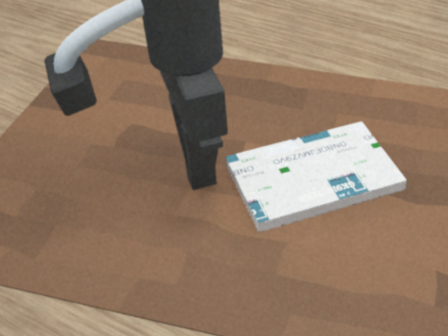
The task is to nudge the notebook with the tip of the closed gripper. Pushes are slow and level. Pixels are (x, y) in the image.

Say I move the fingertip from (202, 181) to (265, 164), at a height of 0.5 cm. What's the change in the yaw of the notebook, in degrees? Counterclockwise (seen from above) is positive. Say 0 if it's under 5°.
-9
